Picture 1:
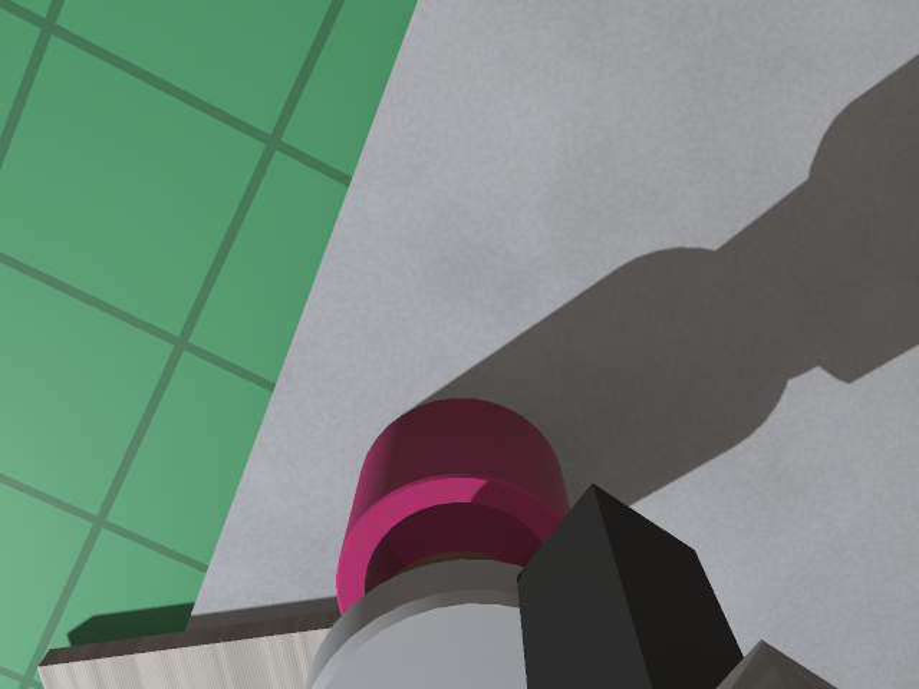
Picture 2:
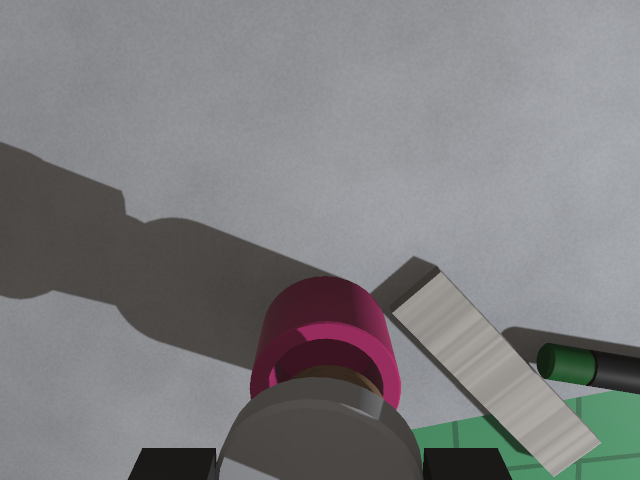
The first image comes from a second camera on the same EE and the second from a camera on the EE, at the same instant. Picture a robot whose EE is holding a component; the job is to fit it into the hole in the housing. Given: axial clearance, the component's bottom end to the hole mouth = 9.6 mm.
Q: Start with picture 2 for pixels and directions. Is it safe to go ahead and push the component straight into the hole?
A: Not yet. Swing the component's back end 7.1° right, pivoting on its leading end. Shift the component 1.2 mm left. Then slide it straight in.
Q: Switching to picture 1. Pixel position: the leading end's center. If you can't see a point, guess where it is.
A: (456, 637)
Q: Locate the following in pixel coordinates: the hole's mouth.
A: (460, 589)
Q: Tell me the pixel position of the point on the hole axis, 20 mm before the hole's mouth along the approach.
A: (459, 681)
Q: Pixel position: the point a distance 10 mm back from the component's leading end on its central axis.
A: (461, 680)
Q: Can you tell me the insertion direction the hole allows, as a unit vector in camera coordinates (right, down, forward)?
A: [0.00, -0.29, 0.96]
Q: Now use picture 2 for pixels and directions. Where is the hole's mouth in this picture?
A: (325, 391)
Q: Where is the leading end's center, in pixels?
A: (331, 415)
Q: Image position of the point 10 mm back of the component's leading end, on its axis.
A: (326, 444)
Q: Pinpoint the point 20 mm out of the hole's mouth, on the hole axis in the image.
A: (326, 447)
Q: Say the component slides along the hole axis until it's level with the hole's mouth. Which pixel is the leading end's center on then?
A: (330, 390)
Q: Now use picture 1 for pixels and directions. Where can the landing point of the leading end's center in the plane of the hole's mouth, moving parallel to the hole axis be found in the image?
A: (456, 595)
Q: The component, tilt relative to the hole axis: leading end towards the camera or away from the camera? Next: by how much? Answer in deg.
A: 5.6° away
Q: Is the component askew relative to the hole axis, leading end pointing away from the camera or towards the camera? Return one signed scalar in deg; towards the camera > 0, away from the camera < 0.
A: -5.6
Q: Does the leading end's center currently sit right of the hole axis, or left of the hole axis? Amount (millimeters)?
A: 0.5 mm left
